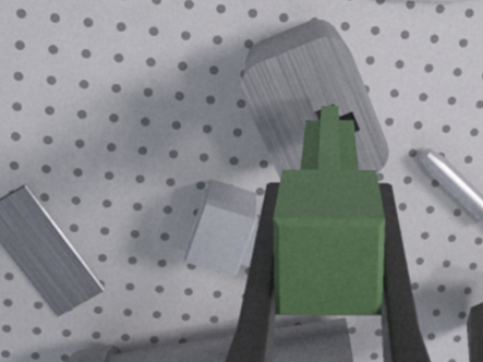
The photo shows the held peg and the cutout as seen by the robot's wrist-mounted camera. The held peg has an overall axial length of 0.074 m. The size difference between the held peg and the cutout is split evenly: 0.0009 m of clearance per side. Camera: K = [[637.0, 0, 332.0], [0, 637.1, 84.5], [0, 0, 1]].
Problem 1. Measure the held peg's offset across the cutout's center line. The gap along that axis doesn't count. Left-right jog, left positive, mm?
-0.8 mm

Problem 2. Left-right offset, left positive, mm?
0.8 mm

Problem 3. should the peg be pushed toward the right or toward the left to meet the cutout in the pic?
toward the right

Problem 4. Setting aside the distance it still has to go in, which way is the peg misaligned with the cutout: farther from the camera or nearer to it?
Nearer

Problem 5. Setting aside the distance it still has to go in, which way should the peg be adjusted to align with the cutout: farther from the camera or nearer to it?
Farther

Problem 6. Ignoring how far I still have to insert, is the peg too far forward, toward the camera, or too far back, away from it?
It's too far forward.

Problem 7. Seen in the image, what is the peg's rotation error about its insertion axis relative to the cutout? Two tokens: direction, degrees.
clockwise 22

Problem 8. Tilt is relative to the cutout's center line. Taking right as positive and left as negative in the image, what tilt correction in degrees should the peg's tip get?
-6°
